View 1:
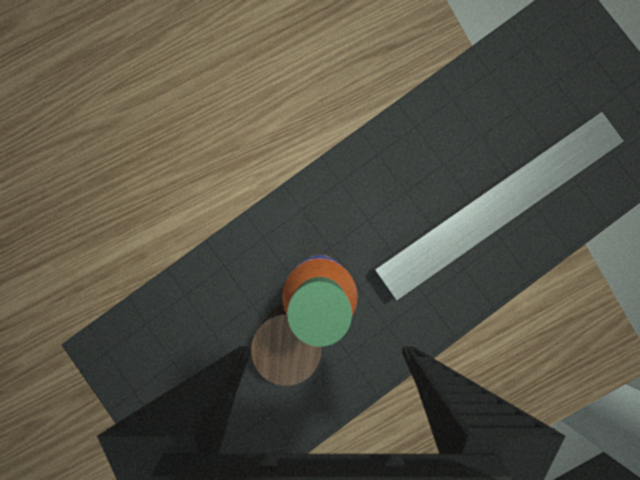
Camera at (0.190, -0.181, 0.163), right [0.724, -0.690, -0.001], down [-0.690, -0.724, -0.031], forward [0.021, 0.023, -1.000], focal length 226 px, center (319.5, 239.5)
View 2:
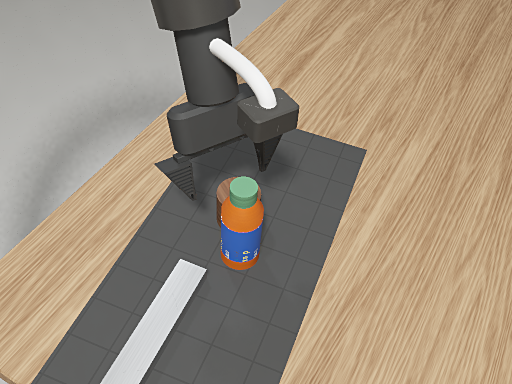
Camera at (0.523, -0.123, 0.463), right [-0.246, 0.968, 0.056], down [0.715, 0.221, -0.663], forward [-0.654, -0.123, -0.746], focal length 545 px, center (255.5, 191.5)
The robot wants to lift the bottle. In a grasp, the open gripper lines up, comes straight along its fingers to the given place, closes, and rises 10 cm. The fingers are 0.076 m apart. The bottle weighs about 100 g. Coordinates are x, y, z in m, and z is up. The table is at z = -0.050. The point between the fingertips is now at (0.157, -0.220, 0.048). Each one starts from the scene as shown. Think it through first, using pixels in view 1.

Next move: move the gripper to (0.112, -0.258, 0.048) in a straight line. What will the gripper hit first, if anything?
Path of the gripper's tip: (326, 349) to (314, 469)
Height above the table: 0.098 m to 0.098 m
Nothing is in the way.
Answer: Nothing

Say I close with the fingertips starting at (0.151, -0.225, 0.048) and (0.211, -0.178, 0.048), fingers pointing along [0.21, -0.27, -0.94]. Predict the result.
Open fingertips: (323, 365) and (345, 215)
Their height above the table: 0.098 m
Way in: clear.
The fingers overlap it by 0.017 m from their tips.
Width at the pads: 0.028 m
Once gripped, the pads press on it about 5° from head-on.
Weight: about 100 g
Center of mass: (319, 287)
The pads can hold that.
Answer: It's held firmly, and lifts cleanly.

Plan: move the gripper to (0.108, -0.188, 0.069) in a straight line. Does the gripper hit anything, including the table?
Path of the gripper's tip: (326, 349) to (187, 400)
Height above the table: 0.098 m to 0.119 m
Nothing is in the way.
Answer: No.
